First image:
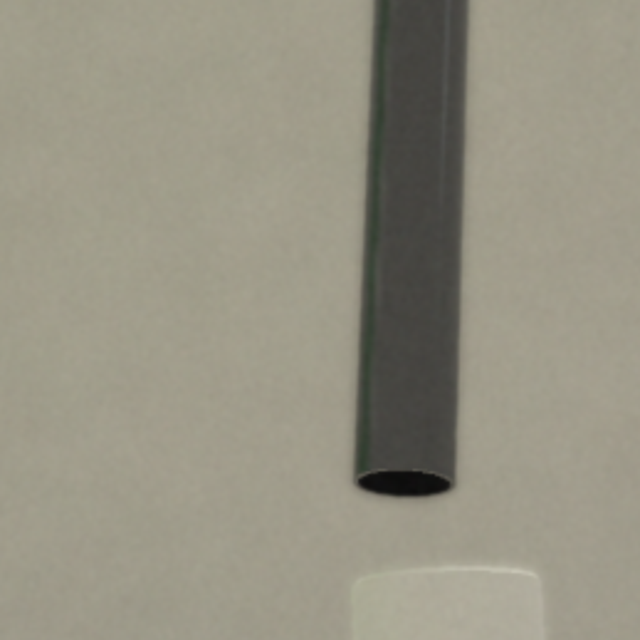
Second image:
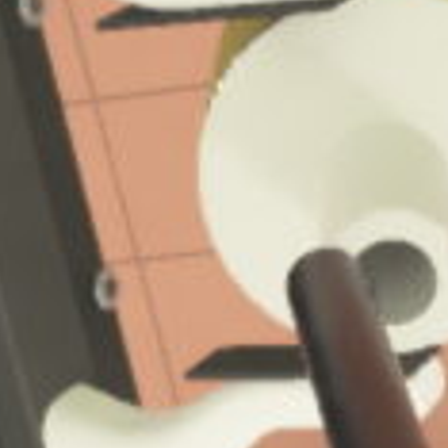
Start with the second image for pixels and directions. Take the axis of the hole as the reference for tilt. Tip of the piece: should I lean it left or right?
Right.
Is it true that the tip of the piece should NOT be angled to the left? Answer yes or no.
yes
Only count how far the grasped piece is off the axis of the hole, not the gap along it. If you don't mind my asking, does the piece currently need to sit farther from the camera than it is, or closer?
farther
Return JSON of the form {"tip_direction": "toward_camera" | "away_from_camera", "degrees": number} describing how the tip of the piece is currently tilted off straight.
{"tip_direction": "toward_camera", "degrees": 2}
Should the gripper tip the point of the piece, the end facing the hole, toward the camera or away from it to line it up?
Away from it
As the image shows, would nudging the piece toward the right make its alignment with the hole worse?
No
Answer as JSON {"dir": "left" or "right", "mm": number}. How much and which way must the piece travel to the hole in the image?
{"dir": "right", "mm": 5.8}
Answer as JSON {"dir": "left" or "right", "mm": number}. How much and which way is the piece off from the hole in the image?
{"dir": "left", "mm": 5.8}
